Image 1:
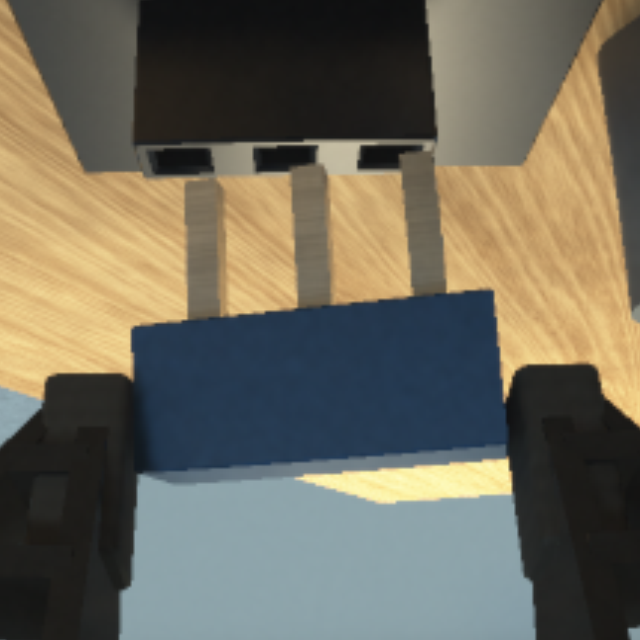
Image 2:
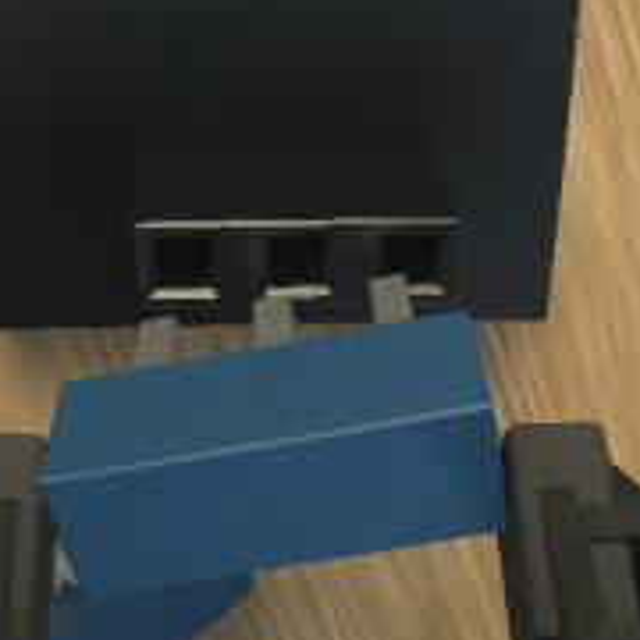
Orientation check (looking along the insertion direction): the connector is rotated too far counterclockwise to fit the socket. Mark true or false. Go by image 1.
True

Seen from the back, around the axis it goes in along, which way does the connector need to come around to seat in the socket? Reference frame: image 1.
Clockwise

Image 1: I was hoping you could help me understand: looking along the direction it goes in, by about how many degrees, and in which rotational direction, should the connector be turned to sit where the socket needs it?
12° clockwise

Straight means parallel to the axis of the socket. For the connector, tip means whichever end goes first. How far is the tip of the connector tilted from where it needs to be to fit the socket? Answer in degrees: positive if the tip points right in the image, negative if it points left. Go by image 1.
-2°

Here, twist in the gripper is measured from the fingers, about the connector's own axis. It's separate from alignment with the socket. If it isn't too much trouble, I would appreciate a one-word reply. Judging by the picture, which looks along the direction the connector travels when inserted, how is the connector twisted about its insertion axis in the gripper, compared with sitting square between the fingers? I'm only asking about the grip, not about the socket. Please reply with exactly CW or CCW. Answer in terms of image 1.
CCW

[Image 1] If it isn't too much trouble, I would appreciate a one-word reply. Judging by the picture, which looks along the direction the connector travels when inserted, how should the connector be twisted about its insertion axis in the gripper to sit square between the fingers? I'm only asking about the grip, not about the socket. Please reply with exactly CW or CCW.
CW

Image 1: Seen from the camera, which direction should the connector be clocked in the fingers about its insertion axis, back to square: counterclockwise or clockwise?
clockwise

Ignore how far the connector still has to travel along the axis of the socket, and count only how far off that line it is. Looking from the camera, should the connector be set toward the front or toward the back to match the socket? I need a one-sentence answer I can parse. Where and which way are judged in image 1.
It should be set toward the back.

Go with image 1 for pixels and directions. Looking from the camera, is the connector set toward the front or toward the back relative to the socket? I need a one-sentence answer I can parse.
It is set toward the front.

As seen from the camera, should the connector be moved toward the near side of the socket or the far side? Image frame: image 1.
far

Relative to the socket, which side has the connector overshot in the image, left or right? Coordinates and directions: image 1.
Right

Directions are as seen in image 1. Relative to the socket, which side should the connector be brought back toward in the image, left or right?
Left
